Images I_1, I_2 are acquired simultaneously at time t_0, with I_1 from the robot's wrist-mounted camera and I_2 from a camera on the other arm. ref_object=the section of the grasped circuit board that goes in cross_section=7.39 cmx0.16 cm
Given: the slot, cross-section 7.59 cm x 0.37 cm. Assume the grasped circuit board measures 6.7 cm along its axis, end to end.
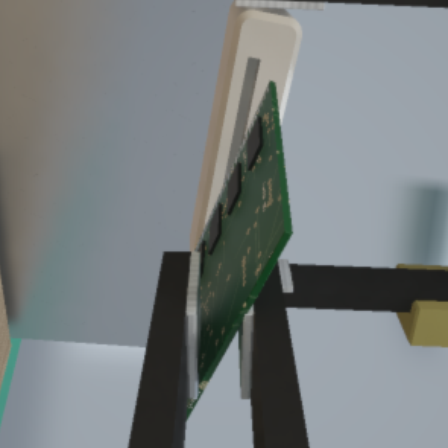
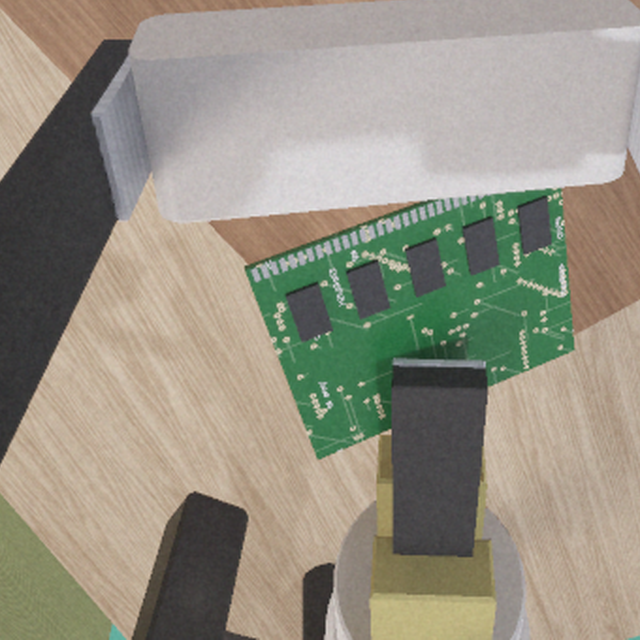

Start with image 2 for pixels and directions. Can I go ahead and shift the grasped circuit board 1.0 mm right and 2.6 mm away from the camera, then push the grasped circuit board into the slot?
No. That move goes the wrong way. Tilt the grasped circuit board's tail end 9.6° left and 3.0° toward the camera, pivoting on its leading end. Turn it 10.3° counterclockwise, as seen from its tail end. Move the grasped circuit board 1.0 mm right and 2.6 mm toward the camera. Then push it straight in.
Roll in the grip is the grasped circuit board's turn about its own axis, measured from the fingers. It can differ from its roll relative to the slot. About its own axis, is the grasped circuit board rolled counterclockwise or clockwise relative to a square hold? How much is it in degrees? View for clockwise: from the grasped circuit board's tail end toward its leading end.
Clockwise, 20.4°
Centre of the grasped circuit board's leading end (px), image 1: (222, 193)
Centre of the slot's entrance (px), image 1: (229, 181)
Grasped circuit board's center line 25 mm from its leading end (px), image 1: (220, 243)
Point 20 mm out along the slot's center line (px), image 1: (232, 207)
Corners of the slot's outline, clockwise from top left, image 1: (248, 56), (260, 59), (214, 284), (203, 282)
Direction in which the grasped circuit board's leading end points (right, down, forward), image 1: [0.02, -0.65, 0.76]
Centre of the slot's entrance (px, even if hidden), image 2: (412, 170)
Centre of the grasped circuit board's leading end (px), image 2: (407, 208)
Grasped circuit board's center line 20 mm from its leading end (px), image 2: (421, 273)
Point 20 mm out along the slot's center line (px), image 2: (411, 244)
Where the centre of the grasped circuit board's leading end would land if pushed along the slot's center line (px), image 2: (407, 162)
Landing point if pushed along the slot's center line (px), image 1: (221, 178)
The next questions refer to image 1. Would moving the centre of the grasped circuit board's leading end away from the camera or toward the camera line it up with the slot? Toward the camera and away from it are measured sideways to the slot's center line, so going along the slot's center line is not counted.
Away
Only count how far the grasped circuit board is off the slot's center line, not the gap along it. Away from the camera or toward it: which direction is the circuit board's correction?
Away from the camera.
